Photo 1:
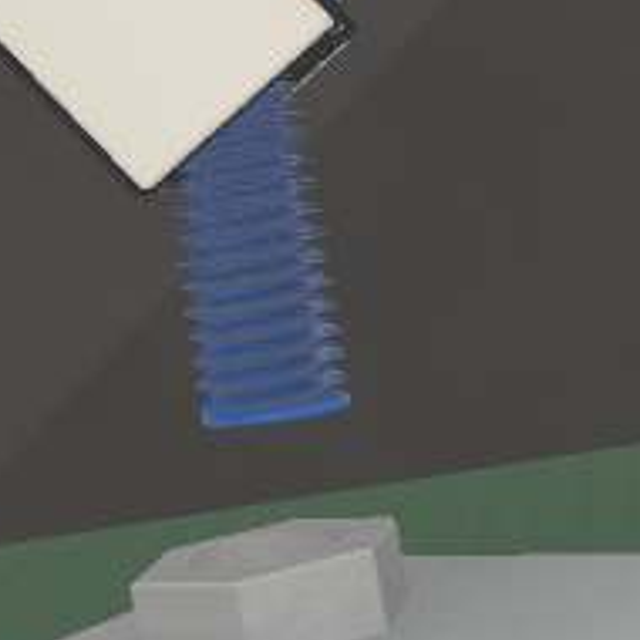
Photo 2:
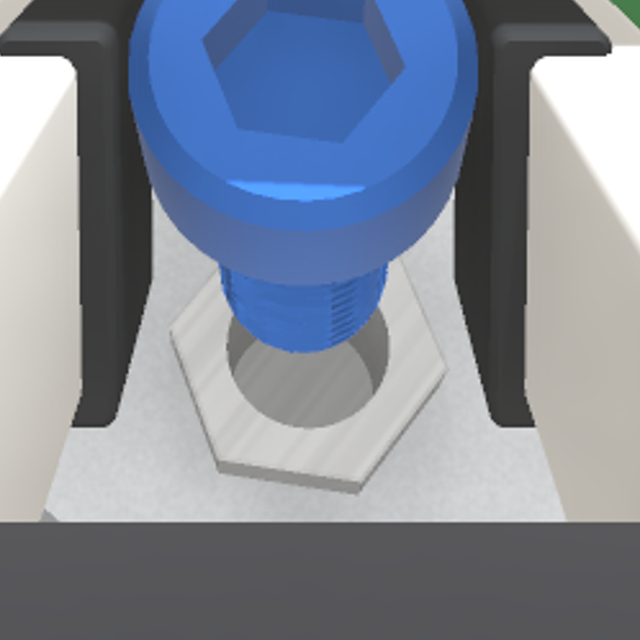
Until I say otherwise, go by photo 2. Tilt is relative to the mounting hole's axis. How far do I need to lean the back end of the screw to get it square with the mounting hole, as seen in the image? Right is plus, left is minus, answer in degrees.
2°

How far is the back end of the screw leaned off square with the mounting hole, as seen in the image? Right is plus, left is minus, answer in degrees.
-2°

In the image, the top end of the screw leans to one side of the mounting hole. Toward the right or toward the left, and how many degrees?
Toward the left, 2°

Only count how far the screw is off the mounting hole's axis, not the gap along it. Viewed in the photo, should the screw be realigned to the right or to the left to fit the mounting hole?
Right

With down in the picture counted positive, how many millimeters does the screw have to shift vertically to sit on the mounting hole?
4 mm

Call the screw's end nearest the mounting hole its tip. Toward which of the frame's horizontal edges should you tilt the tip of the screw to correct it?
Toward the top edge
